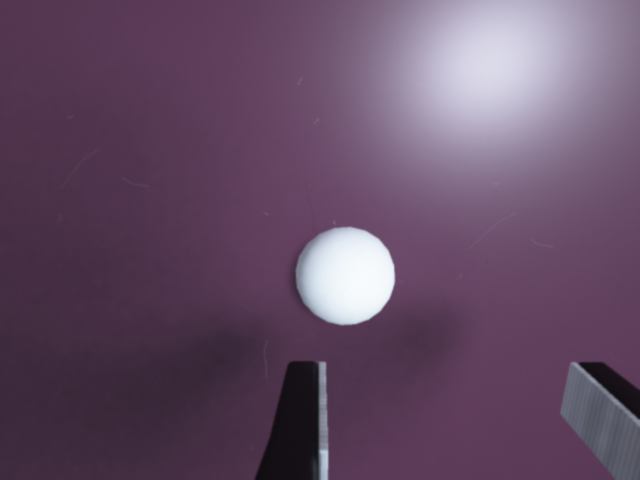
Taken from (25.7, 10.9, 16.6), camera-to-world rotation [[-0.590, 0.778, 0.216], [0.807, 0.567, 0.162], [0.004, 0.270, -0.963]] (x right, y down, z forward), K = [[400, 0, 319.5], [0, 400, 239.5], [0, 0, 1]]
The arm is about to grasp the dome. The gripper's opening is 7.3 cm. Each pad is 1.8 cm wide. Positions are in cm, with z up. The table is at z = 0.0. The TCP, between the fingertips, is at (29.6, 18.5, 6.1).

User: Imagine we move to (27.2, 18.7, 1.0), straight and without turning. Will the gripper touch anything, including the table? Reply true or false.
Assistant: true
